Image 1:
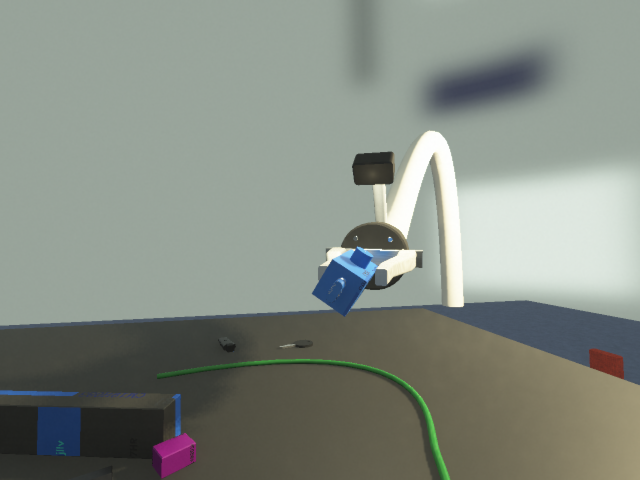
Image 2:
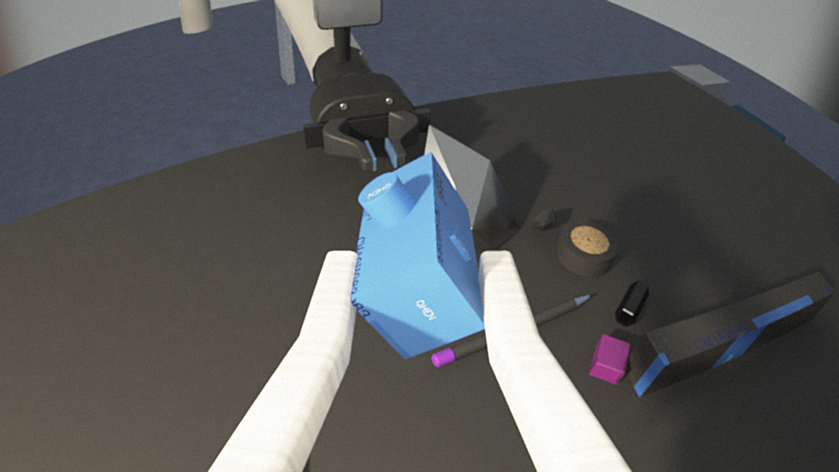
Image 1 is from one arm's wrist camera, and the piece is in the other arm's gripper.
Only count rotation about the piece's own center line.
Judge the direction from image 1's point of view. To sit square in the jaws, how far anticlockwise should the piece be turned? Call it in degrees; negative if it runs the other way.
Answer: +31
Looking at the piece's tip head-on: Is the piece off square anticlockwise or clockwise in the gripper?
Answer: clockwise
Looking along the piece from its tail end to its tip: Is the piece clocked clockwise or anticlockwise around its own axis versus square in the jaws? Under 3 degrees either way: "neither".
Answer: anticlockwise
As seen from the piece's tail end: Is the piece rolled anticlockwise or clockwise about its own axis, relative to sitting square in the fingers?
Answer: anticlockwise
